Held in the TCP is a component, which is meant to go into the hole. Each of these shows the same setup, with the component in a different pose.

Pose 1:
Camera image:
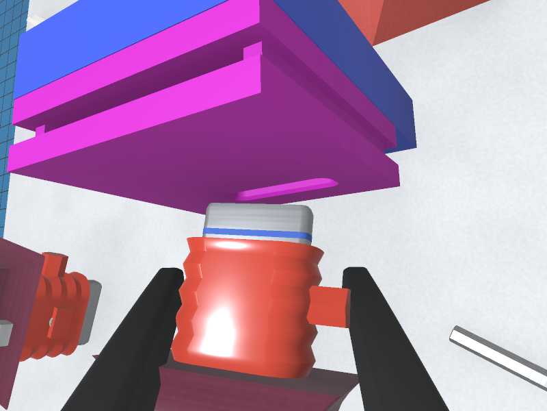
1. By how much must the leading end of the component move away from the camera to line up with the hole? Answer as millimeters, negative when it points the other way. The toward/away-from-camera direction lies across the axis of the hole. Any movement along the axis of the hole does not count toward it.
-2.8

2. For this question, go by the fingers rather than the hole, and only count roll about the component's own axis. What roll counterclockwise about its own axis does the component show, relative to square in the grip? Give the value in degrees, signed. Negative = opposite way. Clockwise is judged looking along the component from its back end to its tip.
17.6

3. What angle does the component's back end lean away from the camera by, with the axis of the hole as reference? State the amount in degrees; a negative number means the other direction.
-1.9

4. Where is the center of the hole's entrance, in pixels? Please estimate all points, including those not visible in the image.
(278, 190)

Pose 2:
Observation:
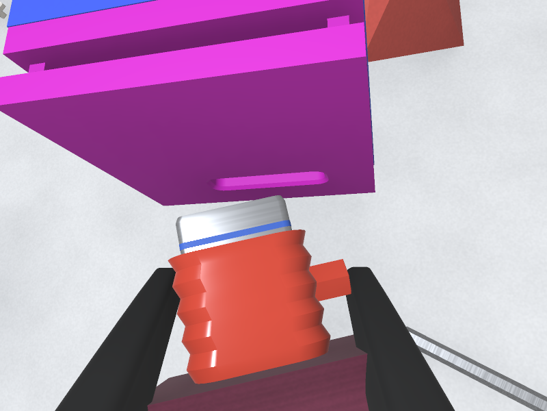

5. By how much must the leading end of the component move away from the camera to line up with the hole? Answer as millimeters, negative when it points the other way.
-3.7

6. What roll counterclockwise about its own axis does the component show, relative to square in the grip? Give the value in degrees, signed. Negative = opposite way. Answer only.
-0.4

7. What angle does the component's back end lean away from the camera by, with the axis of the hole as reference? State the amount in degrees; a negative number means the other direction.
2.9

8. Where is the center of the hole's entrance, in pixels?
(266, 181)

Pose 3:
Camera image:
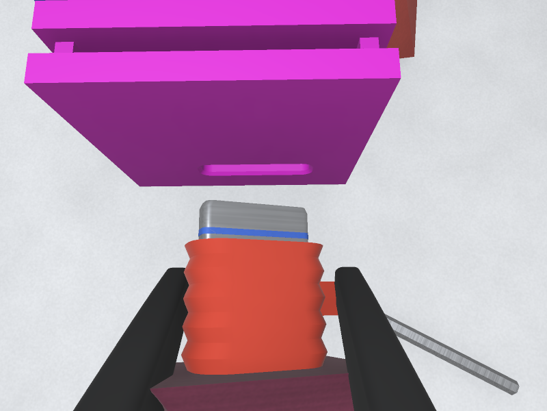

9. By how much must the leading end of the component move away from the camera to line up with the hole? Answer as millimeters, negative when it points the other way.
3.1

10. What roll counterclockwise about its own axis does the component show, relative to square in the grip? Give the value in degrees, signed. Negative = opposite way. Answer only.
-23.6

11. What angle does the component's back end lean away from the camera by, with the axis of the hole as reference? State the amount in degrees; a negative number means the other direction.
0.0

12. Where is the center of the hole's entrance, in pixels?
(255, 170)
